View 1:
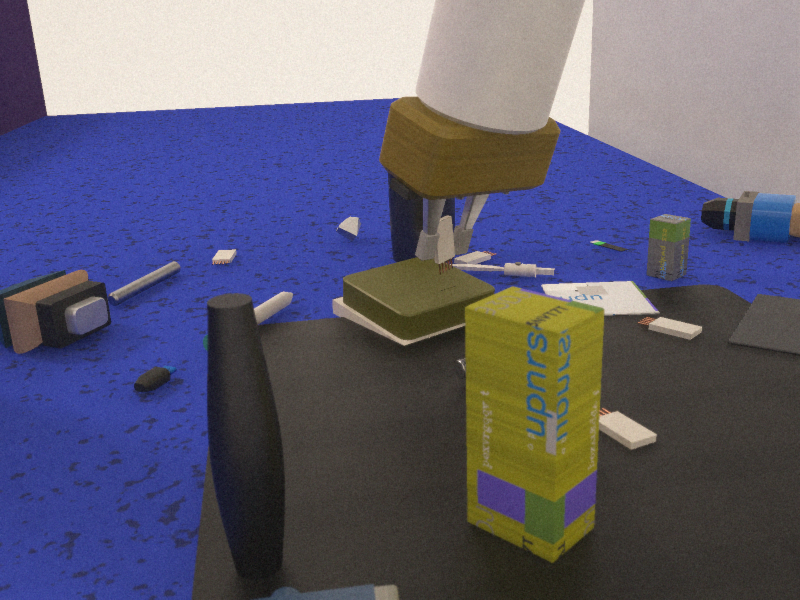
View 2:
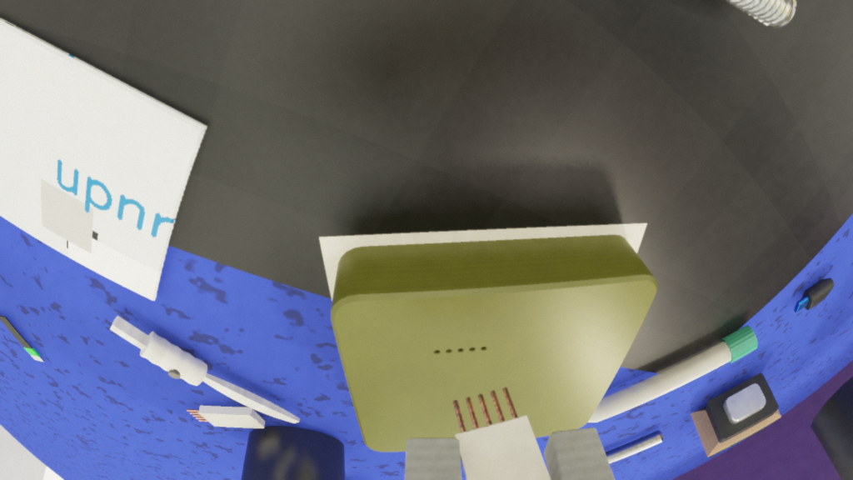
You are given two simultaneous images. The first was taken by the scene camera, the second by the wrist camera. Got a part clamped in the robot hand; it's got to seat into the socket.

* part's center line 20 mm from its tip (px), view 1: [443, 240]
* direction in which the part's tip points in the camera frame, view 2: [-0.20, -0.62, 0.76]
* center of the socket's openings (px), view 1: [448, 288]
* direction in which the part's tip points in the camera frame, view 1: [0.11, 0.90, 0.43]
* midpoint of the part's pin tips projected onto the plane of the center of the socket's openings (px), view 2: [471, 349]

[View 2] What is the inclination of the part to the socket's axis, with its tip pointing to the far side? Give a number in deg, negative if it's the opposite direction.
-5

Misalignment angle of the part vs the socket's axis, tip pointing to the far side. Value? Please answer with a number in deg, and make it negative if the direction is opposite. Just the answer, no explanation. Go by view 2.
-5
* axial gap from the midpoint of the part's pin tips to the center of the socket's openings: 11.7 mm
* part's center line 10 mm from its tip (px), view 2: [494, 439]
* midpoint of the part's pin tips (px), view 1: [446, 271]
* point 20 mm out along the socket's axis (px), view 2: [474, 432]
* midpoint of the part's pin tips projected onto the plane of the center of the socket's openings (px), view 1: [445, 289]

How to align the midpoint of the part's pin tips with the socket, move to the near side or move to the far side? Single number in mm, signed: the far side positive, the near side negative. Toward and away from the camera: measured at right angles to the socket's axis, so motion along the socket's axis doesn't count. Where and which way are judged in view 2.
-0.4

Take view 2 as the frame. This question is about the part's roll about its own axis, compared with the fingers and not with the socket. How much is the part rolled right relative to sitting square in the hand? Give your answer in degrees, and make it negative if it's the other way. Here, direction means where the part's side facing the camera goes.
-5
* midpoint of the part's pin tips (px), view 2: [480, 395]
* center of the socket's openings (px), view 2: [460, 350]

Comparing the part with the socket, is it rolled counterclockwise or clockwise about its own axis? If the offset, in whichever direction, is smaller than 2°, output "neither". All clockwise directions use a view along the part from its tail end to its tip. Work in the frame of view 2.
counterclockwise

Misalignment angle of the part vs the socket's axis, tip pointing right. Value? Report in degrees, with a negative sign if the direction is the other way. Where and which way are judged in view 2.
-6
